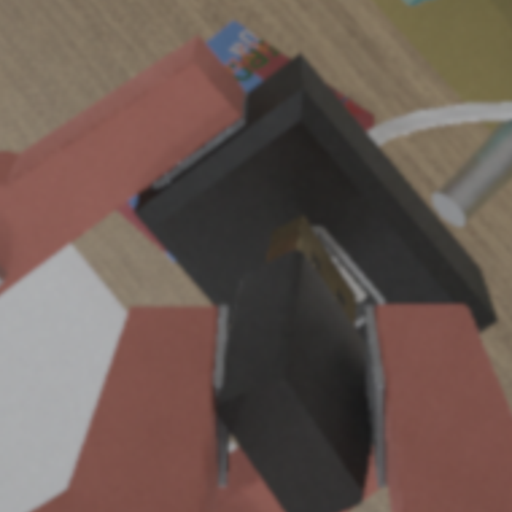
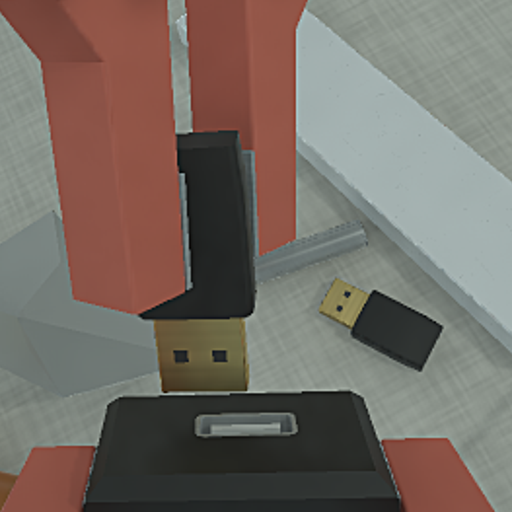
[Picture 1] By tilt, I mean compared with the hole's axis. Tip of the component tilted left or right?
Right
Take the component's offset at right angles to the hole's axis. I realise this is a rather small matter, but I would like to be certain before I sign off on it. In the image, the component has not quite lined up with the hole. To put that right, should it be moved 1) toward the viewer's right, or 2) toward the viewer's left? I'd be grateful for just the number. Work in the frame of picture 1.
1
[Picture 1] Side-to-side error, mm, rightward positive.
-2.0 mm
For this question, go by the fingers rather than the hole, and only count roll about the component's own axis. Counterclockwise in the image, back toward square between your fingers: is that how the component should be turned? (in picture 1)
No
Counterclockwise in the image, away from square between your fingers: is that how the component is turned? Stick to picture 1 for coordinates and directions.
Yes
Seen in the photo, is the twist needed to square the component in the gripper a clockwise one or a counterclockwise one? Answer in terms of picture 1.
It's a clockwise twist.
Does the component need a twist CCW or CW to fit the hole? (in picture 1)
It needs a 6° twist CCW.
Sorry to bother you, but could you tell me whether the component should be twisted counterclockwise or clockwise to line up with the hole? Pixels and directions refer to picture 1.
Counterclockwise
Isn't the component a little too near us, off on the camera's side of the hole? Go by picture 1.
Yes
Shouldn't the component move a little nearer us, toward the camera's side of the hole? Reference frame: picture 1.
No
